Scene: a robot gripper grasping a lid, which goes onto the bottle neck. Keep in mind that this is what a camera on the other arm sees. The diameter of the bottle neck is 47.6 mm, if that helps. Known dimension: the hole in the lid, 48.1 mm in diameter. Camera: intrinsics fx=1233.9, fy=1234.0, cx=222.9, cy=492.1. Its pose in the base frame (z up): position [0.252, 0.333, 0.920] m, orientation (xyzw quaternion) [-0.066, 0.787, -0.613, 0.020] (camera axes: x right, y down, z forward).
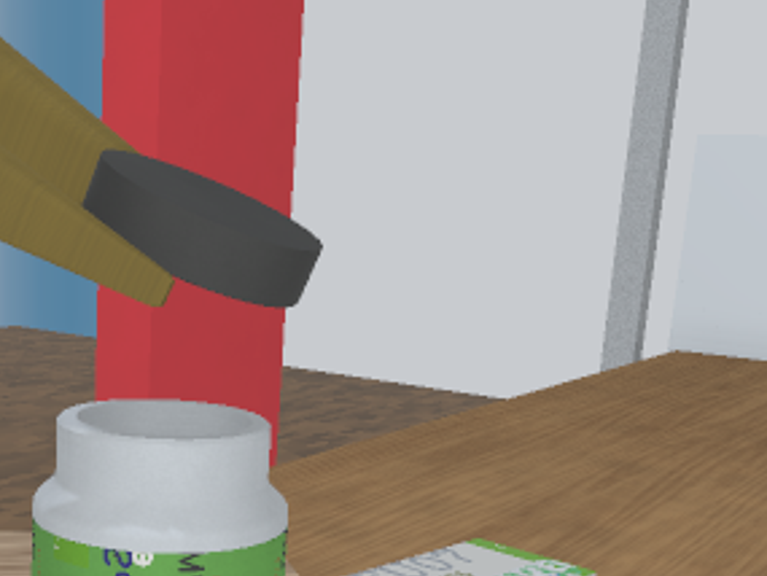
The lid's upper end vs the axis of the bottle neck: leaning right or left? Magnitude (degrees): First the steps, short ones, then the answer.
Lower end at (190, 255)
10 mm back along its center line: (208, 212)
If it were straight, that would be at (192, 208)
The difference has a component of 15.5 px right
At about 4.64 px/mm, that's 15.5 / 4.64 = 3.3 mm
Its upper end leans asin(3.3 / 10) = 19° that way, so its lower end points left
Answer: right, 19°
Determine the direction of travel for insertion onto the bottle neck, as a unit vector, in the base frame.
[0.00, 0.00, -1.00]
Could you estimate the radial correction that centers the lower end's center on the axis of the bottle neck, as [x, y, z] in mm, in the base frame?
[3.7, 4.3, 0.0]
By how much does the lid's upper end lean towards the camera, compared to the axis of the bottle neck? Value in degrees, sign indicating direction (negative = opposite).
9
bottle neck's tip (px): (164, 417)
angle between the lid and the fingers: 86°
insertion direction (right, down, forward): [-0.05, 0.97, 0.25]
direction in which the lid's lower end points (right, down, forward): [-0.38, 0.85, 0.36]
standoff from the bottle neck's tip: 35.4 mm
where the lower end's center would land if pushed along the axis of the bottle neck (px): (184, 415)
